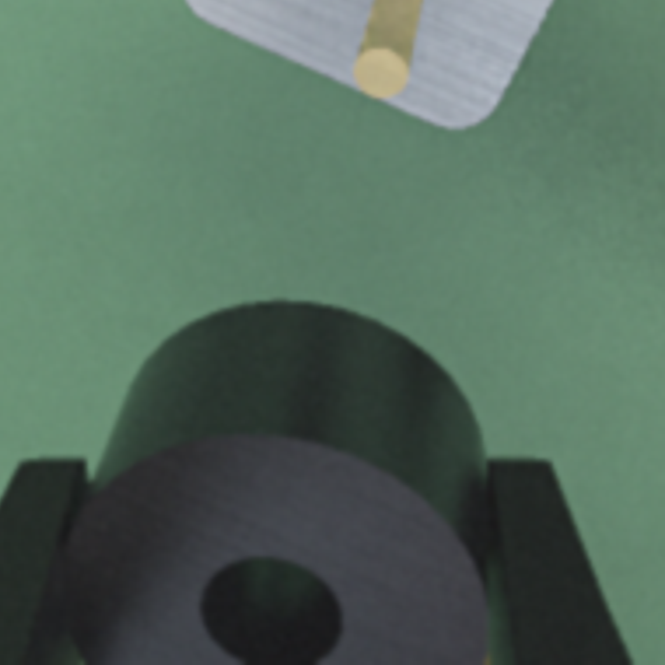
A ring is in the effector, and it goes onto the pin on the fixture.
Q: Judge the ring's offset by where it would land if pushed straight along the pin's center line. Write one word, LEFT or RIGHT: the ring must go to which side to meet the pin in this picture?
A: LEFT
